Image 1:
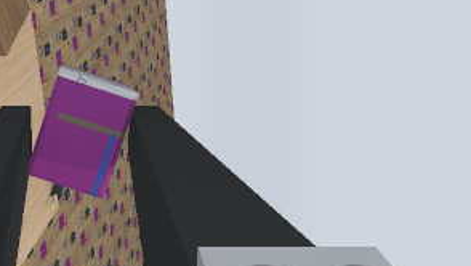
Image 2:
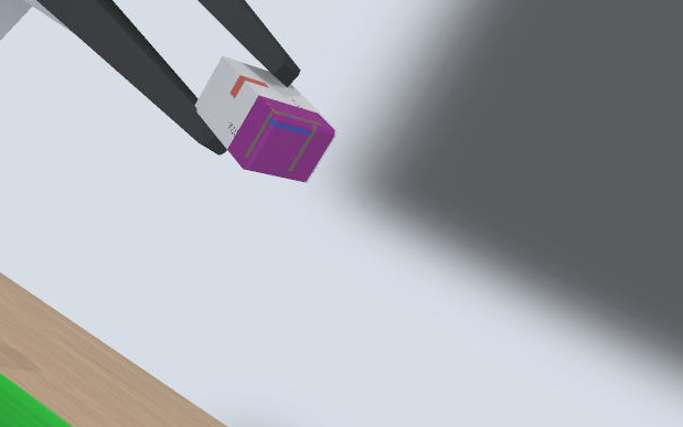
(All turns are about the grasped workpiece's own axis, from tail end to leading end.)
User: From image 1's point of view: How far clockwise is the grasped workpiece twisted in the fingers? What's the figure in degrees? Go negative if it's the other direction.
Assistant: +18.2
